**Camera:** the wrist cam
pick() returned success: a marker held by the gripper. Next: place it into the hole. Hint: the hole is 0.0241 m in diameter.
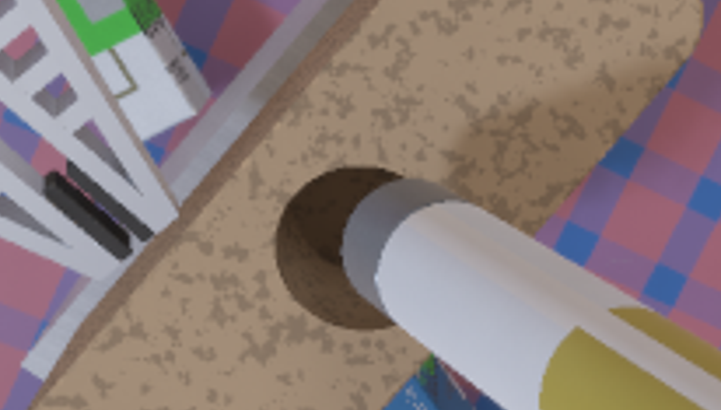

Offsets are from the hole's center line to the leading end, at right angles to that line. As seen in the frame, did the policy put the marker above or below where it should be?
Above

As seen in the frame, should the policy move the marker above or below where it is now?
Below

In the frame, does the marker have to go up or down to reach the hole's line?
It has to go down in the frame.

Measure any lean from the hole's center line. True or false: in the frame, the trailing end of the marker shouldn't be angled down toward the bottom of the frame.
True

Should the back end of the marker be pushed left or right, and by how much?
Left, 21°

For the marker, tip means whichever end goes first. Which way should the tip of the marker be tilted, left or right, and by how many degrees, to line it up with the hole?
Right, 21 degrees

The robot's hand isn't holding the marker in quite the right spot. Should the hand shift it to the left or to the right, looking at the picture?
It should shift it to the left.
